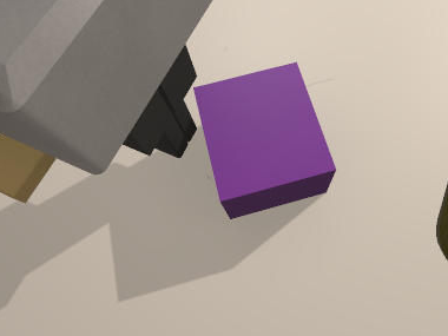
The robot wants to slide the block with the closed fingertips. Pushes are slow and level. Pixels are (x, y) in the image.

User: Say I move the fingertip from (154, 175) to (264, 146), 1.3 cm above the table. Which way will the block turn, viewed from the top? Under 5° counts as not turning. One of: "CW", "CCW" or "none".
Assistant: none
